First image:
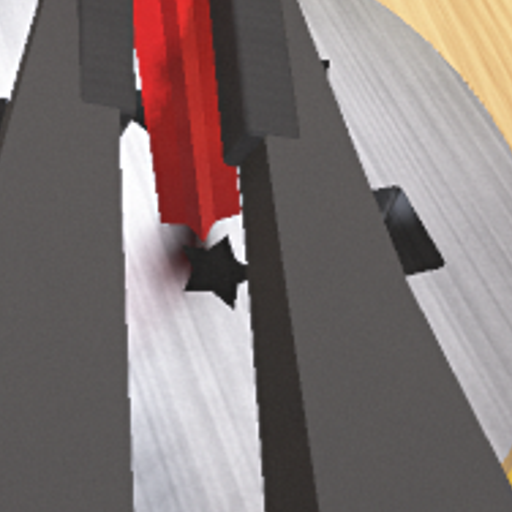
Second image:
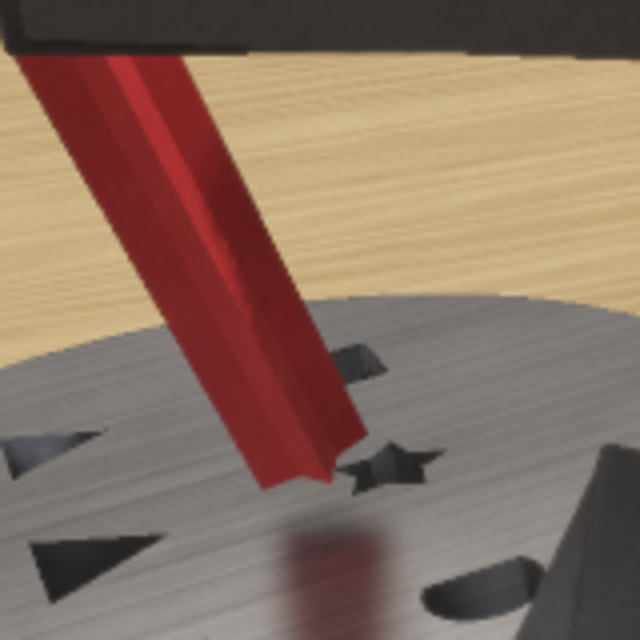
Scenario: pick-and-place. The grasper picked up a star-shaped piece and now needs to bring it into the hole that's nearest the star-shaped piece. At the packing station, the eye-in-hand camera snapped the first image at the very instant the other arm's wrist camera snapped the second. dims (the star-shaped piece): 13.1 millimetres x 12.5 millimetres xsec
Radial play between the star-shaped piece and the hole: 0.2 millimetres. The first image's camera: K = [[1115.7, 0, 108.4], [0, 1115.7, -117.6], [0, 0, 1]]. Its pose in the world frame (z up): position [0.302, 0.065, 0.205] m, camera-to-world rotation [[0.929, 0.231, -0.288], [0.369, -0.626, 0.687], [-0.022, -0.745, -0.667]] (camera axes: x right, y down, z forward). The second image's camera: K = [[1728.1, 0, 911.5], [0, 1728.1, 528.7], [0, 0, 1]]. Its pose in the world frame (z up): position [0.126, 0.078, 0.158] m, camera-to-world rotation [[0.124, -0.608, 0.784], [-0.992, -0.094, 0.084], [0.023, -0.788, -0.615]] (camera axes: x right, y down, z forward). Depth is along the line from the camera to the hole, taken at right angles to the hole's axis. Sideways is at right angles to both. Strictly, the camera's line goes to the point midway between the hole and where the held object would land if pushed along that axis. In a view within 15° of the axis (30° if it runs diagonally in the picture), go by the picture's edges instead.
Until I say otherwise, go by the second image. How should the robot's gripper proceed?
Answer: Swing the star-shaped piece's tail end 10° right and 13° away from the camera, pivoting on its tip. Turn it 16° counterclockwise, as seen from its tail end. Move the star-shaped piece 8.2 mm right and 2.3 mm away from the camera. Then guide it straight in.
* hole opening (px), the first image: (217, 270)
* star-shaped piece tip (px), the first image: (199, 208)
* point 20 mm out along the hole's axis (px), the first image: (242, 196)
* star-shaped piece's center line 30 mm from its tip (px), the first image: (183, 68)
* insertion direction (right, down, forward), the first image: [-0.12, 0.77, 0.63]
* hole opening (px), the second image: (389, 467)
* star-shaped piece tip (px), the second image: (309, 453)
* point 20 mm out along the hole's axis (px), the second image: (351, 309)
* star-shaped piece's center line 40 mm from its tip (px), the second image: (150, 155)
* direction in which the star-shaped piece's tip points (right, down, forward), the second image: [0.13, 0.69, 0.72]
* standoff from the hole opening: 5.1 mm
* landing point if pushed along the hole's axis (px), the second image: (319, 492)
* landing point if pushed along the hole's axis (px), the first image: (193, 226)

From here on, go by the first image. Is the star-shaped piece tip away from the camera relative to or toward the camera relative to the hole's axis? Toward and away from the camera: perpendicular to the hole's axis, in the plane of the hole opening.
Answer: away

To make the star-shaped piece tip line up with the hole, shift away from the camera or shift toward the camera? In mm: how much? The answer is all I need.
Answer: toward, 6.3 mm

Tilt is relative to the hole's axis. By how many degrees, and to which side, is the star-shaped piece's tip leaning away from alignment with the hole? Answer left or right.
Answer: 16 degrees, right

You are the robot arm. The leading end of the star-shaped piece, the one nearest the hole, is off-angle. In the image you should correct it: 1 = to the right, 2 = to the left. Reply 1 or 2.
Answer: 2
